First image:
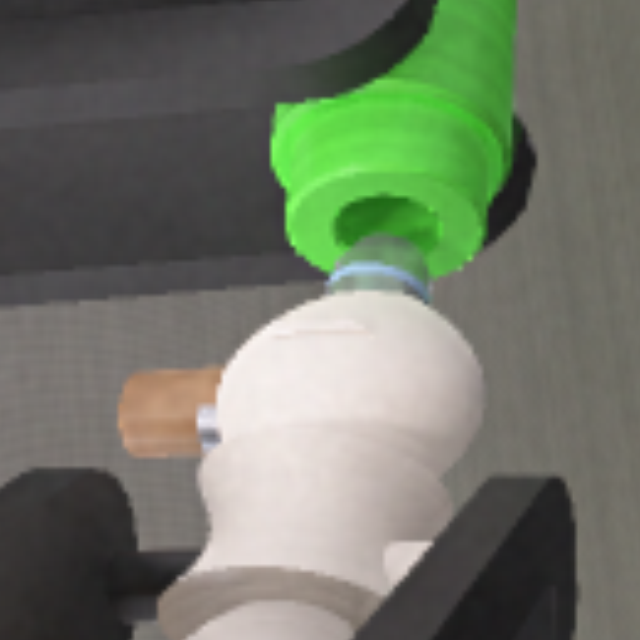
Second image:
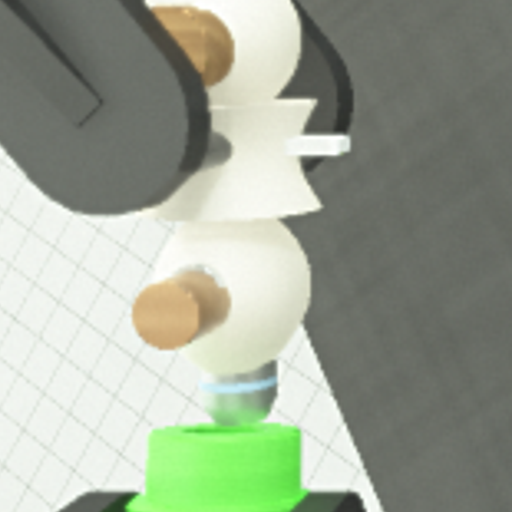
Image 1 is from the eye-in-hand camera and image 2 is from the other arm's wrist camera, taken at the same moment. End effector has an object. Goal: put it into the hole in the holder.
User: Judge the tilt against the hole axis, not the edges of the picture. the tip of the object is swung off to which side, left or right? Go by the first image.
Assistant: right

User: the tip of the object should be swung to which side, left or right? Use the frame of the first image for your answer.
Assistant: left

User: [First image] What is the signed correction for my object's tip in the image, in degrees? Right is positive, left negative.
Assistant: -8°

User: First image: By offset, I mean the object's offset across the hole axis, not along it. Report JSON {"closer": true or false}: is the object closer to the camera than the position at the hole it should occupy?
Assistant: {"closer": false}

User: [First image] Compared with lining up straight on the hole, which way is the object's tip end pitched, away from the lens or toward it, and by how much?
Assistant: Toward the lens, 3°
